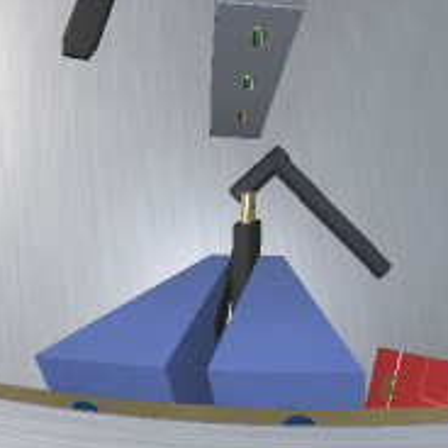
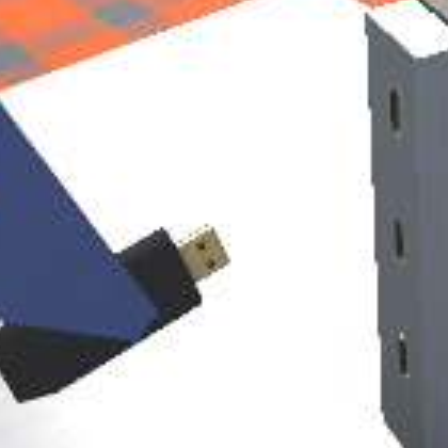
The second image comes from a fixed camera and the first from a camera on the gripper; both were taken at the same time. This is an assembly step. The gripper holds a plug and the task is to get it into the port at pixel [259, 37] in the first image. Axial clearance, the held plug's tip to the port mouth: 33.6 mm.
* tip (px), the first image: (248, 192)
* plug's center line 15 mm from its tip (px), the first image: (246, 254)
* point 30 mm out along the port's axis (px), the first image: (253, 162)
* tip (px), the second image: (221, 242)
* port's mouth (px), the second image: (395, 112)
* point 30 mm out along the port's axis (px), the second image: (234, 163)
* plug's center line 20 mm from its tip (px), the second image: (114, 306)
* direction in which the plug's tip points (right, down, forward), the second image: [0.84, -0.46, 0.29]
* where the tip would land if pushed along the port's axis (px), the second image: (398, 182)
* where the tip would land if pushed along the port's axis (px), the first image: (254, 63)
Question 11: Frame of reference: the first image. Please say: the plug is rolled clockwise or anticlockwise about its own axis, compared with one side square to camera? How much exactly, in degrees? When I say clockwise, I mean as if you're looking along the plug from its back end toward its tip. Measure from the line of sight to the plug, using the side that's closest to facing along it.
Unclear from this view: somewhere between 8.0° clockwise and 25.0° anticlockwise. I'd look again from closer, or from another side.
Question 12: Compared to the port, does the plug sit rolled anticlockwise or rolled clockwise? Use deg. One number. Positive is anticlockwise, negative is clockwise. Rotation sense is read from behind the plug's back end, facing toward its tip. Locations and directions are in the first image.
14.0
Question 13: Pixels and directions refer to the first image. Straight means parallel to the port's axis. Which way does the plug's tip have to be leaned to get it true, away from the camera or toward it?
Away
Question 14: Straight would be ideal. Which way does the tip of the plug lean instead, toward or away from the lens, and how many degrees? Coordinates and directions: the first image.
Toward the lens, 15.2°
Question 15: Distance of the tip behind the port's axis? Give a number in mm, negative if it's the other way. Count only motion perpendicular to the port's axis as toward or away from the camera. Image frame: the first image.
14.4
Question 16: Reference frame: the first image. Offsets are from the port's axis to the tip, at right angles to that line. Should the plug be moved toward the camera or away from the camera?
toward the camera
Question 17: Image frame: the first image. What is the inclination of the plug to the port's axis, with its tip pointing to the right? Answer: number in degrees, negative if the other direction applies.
0.5
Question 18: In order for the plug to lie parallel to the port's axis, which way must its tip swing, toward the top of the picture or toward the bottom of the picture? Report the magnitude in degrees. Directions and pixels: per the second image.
down, 12.4°
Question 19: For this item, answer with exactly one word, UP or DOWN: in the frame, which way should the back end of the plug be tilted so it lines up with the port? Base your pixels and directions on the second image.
UP
